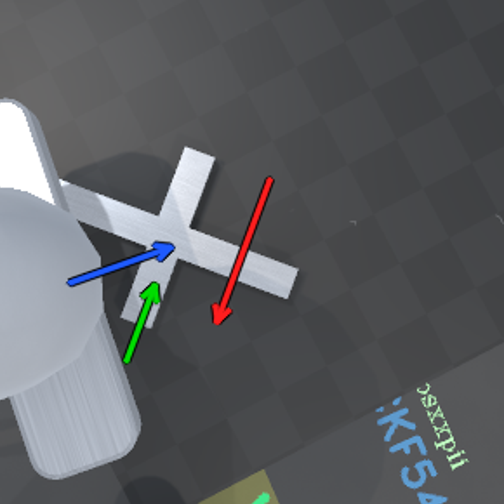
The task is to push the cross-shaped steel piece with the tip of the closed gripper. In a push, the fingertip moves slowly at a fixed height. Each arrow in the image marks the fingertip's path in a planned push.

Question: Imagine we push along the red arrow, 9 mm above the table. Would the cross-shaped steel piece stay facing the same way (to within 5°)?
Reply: No
